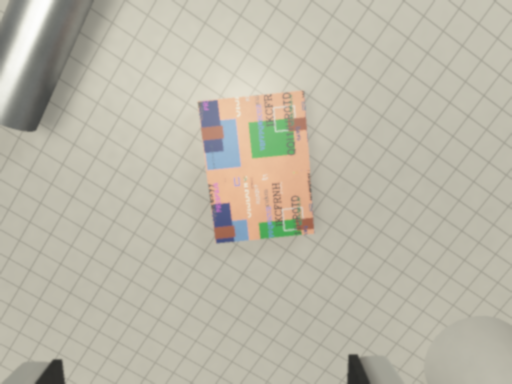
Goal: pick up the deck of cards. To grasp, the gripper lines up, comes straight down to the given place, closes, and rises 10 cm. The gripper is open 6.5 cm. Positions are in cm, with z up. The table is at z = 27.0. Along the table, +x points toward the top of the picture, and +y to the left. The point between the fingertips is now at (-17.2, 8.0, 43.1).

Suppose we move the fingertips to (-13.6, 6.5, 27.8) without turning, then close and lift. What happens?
It's held firmly, and lifts cleanly.
